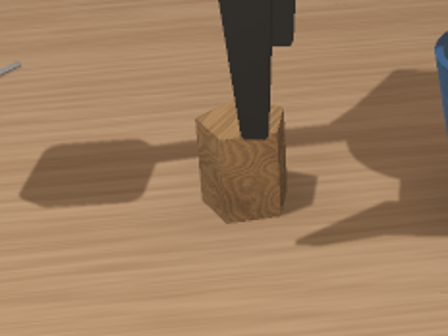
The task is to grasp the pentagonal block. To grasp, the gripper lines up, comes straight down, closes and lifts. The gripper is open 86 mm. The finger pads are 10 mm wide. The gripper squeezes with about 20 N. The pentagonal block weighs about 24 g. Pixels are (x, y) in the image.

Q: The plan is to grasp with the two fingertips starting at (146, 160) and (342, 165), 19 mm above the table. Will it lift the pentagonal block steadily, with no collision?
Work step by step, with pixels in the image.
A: Way in: clear.
The fingers overlap it by 22 mm from their tips.
Width at the pads: 36 mm
Once gripped, the pads press on it head-on.
Weight: about 24 g
Center of mass: (244, 161), 3 mm horizontally from the middle of where it's gripped
The pads can hold that.
Answer: Yes.
